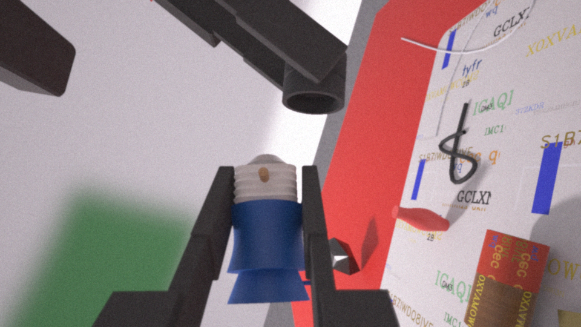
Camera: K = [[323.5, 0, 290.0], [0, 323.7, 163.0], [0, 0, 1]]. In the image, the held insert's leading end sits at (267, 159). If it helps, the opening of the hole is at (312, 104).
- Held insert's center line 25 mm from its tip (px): (268, 218)
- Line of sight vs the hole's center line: 68 degrees
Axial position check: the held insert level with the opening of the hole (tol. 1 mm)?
No
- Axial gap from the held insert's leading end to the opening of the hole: 26.3 mm
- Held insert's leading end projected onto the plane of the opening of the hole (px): (272, 99)
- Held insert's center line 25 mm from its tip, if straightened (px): (261, 219)
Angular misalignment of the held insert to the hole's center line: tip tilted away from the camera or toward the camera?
Away
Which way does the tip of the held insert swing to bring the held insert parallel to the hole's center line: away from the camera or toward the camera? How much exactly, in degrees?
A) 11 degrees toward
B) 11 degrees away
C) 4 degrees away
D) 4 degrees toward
A
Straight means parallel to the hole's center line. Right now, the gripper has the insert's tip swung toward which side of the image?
Left
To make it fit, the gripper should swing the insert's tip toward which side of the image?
Right
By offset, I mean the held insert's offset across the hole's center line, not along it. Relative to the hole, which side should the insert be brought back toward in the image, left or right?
Right
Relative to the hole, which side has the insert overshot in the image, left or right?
Left
